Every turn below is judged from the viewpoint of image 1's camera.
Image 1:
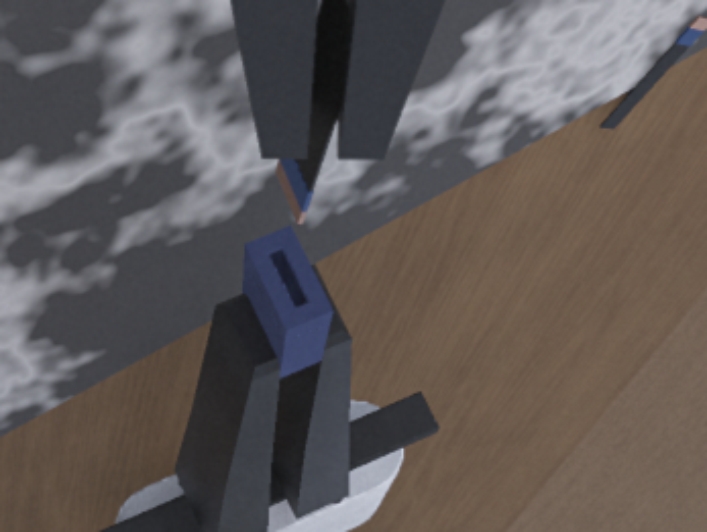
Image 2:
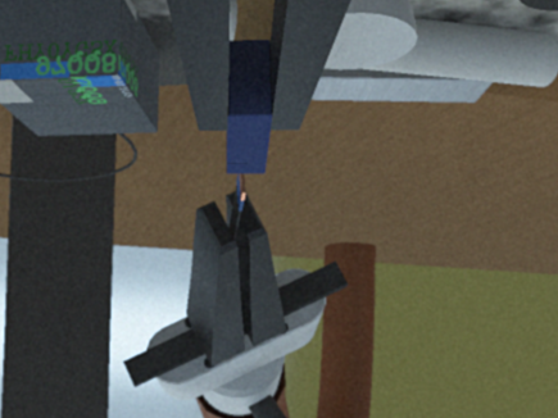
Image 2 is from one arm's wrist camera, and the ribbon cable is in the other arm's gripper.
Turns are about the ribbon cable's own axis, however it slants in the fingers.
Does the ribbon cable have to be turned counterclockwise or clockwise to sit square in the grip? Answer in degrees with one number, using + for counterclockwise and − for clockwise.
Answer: -22

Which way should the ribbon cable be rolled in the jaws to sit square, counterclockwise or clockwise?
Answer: clockwise
